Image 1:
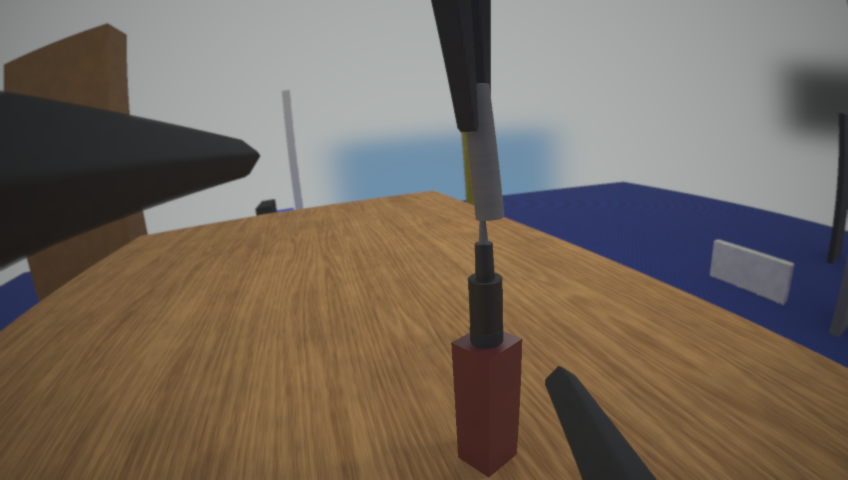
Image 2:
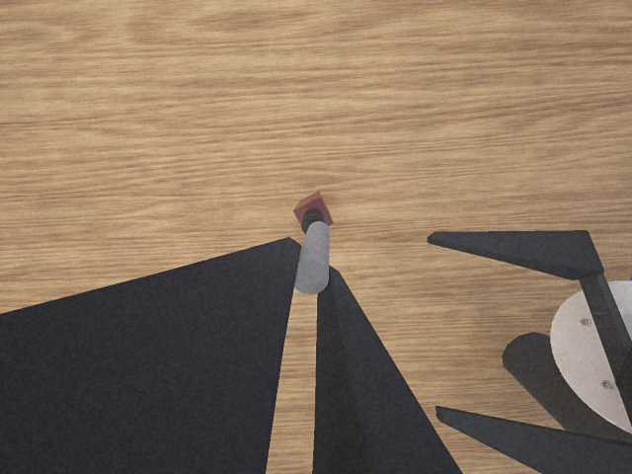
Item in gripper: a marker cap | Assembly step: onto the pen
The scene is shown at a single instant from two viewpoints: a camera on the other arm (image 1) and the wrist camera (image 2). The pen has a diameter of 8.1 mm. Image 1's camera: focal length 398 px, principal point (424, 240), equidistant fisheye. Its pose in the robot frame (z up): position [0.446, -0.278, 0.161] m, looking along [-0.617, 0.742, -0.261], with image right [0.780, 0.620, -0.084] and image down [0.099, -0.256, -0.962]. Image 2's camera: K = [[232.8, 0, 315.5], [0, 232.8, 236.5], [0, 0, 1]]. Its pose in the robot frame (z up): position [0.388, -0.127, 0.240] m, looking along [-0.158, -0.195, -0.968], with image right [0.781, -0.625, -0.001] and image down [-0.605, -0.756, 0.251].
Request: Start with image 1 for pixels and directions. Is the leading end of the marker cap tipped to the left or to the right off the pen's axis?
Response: Right

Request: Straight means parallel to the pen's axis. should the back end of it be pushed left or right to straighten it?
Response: right

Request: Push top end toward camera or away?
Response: toward

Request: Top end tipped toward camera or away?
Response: away

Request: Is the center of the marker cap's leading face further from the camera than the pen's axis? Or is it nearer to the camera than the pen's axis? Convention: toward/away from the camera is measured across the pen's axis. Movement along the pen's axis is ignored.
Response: Nearer

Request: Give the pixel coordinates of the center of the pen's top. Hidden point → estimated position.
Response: (482, 219)

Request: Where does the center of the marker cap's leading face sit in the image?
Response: (490, 218)

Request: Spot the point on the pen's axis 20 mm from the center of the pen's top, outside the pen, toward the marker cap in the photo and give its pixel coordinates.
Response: (479, 168)

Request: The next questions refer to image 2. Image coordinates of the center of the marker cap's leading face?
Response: (318, 232)

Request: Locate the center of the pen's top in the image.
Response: (312, 235)

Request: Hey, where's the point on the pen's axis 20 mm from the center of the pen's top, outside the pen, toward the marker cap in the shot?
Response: (311, 246)

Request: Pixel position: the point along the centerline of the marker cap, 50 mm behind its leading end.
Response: (309, 276)

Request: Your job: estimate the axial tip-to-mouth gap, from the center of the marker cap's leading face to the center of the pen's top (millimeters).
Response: 1.0 mm

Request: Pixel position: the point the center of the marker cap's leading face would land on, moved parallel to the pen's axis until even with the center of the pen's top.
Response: (318, 231)

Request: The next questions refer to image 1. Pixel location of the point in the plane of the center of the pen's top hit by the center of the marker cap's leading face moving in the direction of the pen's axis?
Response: (490, 220)

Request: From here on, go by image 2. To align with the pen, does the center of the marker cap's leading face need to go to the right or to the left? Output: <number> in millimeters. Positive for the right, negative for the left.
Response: -3.3

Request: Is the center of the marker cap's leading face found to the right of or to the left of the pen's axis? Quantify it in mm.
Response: Right, 3.3 mm
